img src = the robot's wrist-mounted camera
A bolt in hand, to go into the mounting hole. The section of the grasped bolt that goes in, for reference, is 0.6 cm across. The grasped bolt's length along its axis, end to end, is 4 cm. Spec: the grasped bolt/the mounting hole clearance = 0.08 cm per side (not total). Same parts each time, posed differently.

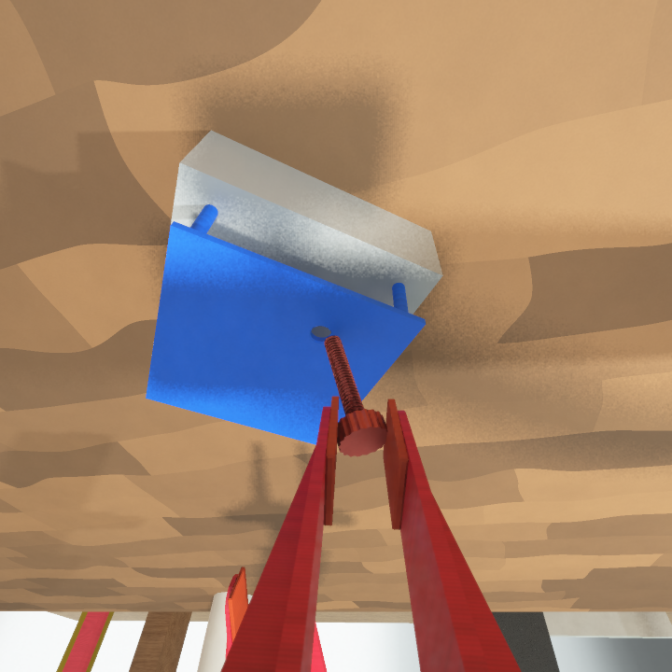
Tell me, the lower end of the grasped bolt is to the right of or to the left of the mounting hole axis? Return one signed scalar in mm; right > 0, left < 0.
4.2
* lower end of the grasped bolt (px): (332, 341)
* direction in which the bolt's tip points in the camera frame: [-0.22, -0.67, 0.71]

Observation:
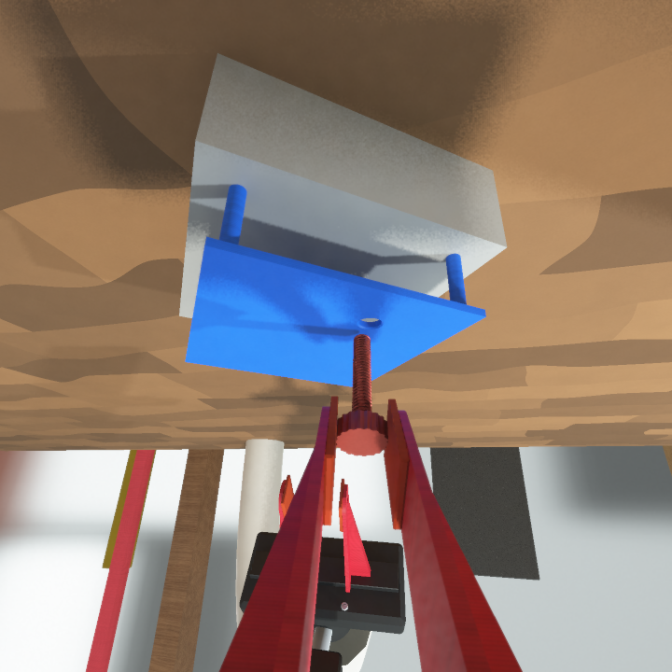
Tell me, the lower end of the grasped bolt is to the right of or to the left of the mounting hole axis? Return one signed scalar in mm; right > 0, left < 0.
-2.7
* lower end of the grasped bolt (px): (362, 339)
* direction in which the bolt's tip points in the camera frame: [0.05, -0.69, 0.72]

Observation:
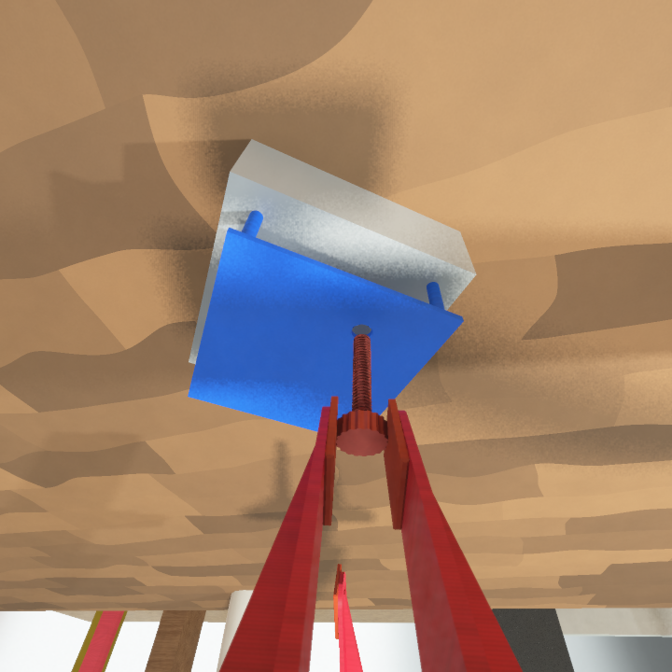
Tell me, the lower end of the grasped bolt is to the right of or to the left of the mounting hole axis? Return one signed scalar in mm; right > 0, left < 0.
0.1
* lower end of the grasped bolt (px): (362, 339)
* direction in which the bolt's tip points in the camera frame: [0.05, -0.69, 0.72]

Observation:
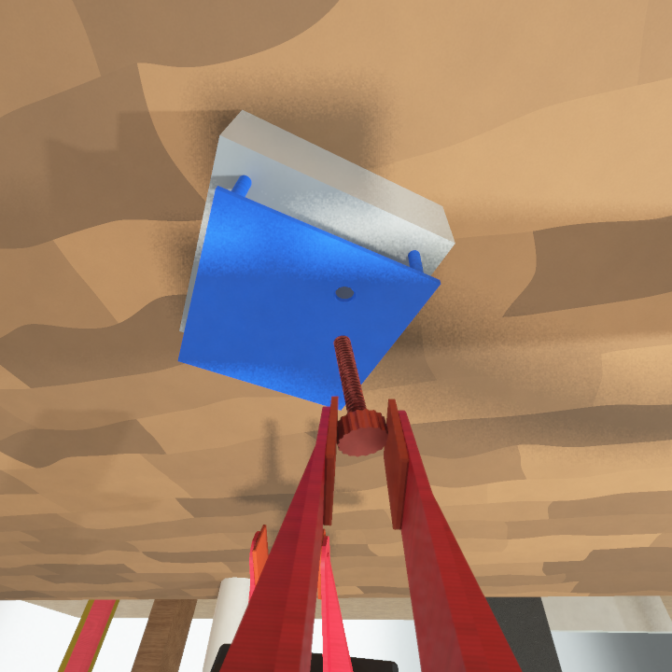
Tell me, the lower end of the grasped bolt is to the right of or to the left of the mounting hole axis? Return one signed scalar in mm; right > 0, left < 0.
0.0
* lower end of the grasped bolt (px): (341, 341)
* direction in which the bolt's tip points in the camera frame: [-0.14, -0.67, 0.73]

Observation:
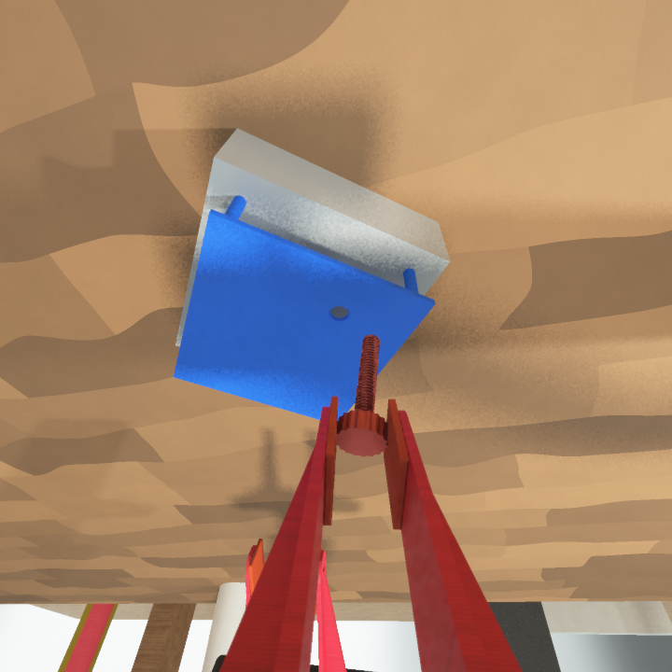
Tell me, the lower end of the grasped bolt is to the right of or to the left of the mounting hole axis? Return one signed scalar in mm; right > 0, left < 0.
12.0
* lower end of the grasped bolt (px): (371, 340)
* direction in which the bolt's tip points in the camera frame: [0.14, -0.68, 0.72]

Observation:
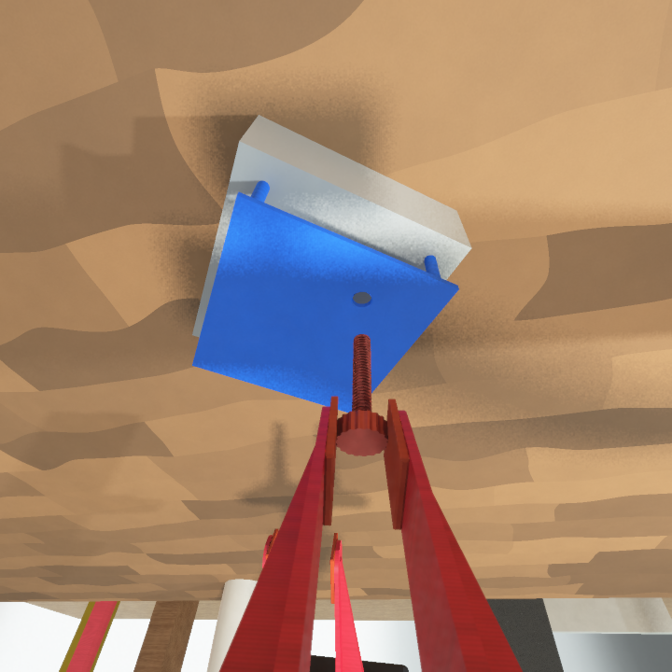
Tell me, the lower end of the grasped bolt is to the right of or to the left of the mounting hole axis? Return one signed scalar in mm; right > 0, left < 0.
0.0
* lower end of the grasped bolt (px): (362, 339)
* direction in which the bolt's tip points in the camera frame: [0.05, -0.69, 0.72]

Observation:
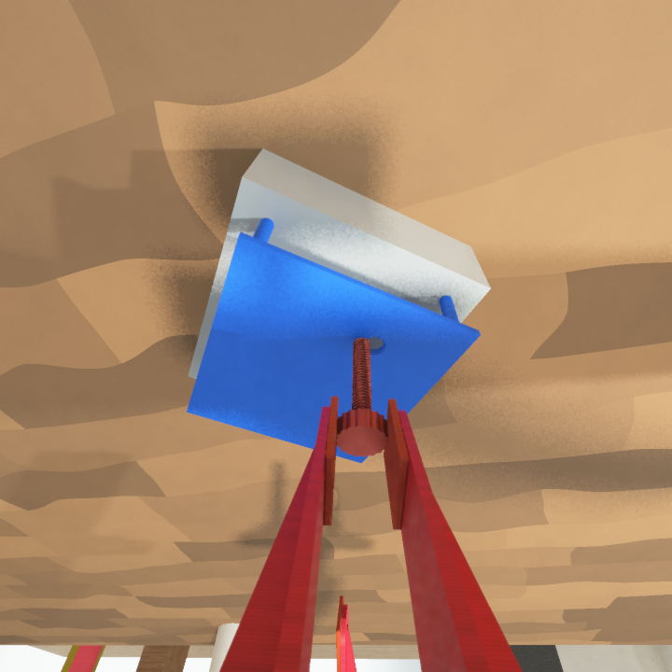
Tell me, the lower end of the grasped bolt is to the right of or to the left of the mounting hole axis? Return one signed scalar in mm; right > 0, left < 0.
-4.2
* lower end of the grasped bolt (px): (361, 343)
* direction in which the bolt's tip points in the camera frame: [0.05, -0.65, 0.76]

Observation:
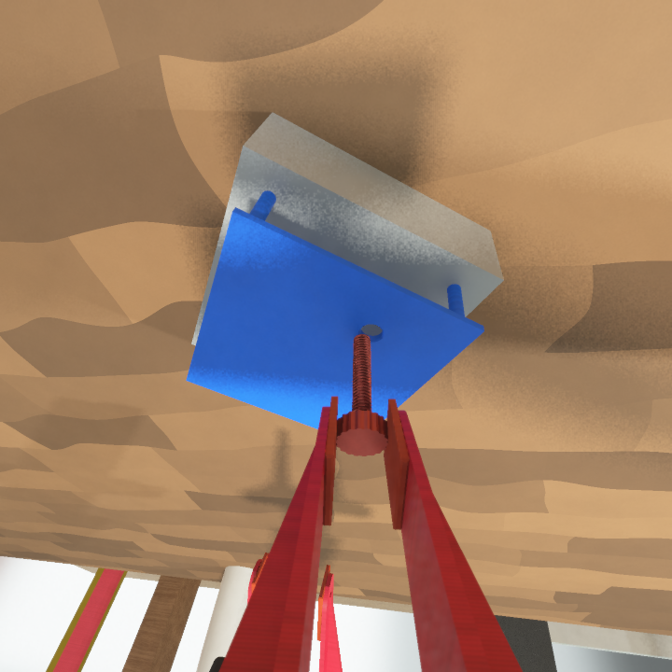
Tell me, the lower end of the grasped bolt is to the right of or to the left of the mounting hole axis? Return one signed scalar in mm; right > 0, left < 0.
-2.9
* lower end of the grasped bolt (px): (362, 339)
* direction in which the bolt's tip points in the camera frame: [0.05, -0.69, 0.72]
